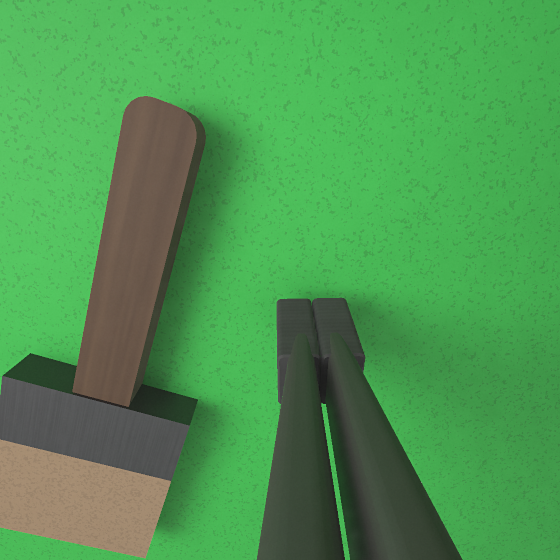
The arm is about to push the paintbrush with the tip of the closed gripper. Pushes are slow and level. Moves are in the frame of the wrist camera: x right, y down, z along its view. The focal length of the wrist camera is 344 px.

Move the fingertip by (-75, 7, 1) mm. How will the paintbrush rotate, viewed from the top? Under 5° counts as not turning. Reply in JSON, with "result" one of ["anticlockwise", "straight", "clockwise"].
{"result": "anticlockwise"}
